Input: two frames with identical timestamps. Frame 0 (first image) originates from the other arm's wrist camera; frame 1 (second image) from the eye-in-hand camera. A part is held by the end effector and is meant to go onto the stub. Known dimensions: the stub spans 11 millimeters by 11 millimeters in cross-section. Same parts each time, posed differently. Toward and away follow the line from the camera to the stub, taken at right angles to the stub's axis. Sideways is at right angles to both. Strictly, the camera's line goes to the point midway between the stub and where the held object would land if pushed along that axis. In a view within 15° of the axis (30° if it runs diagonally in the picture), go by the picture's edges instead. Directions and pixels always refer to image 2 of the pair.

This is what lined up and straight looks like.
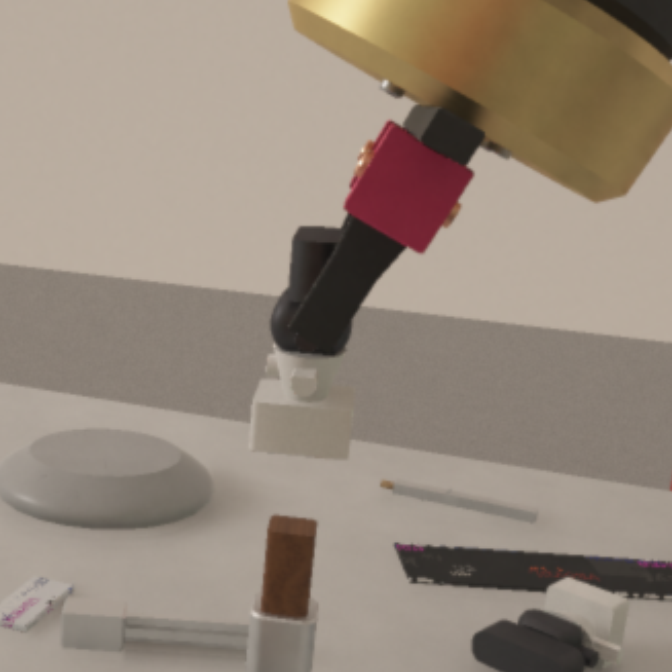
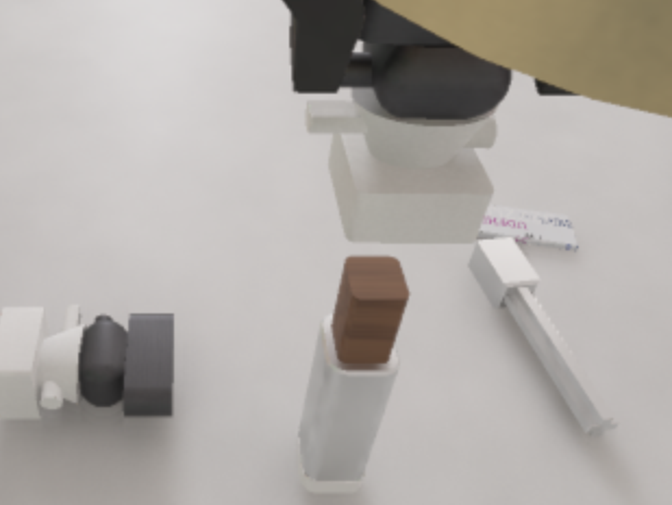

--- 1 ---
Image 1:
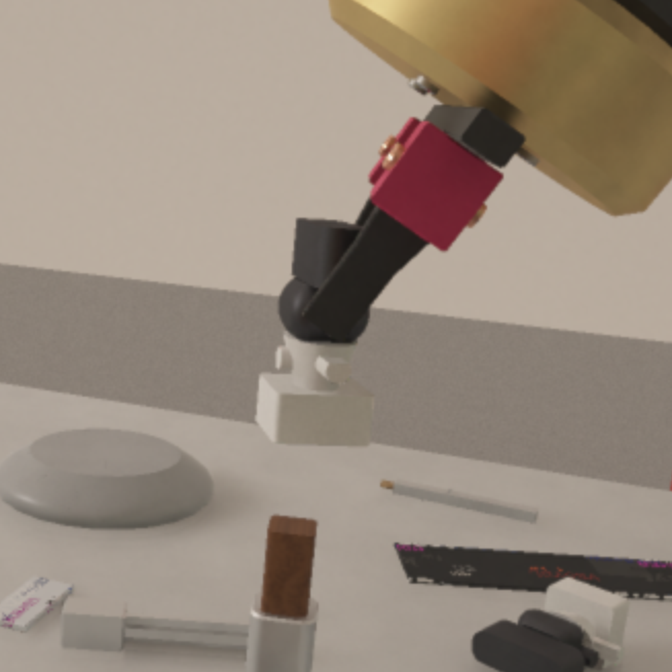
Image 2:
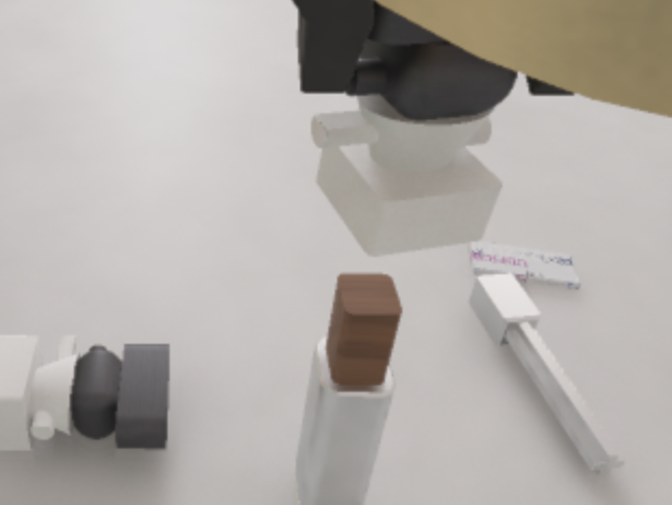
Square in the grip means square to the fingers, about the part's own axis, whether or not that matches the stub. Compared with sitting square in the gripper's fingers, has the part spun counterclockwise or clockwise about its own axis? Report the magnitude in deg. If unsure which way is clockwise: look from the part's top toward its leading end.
counterclockwise, 15.3 deg
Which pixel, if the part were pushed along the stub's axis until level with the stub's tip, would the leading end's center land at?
(374, 301)
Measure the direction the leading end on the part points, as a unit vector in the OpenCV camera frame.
[-0.06, 0.83, 0.55]

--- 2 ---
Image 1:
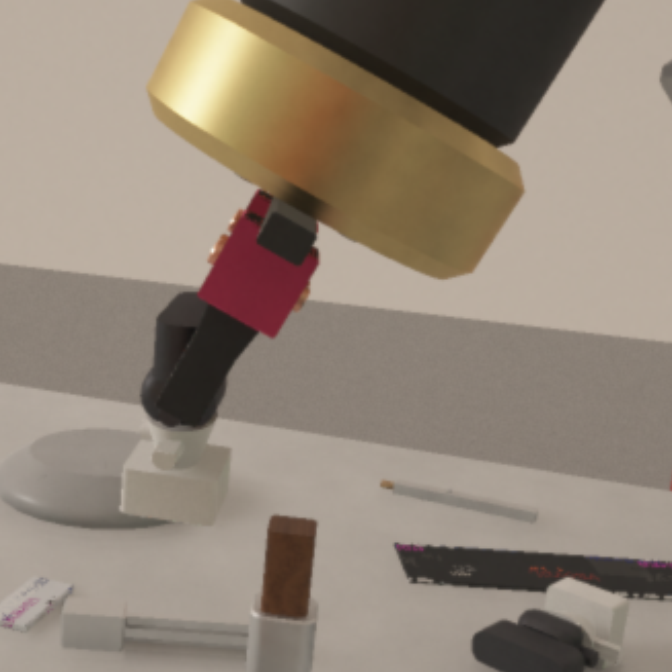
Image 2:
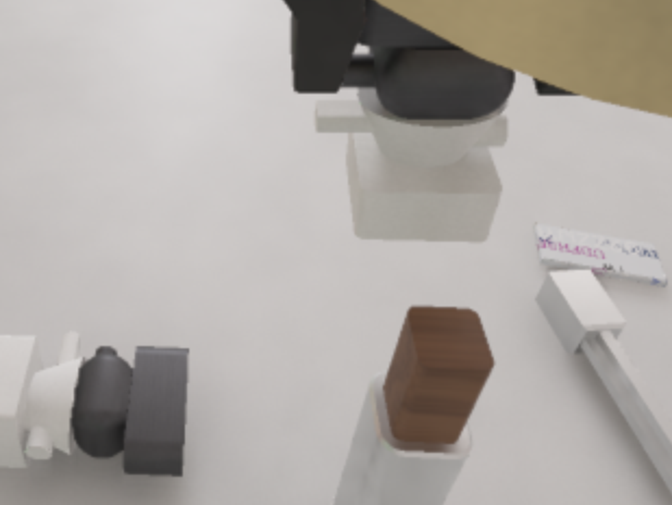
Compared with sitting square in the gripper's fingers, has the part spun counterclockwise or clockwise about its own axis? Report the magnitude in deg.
clockwise, 5.2 deg
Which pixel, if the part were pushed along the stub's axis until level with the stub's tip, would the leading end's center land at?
(408, 207)
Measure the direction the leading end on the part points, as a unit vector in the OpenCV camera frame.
[0.06, 0.76, 0.64]
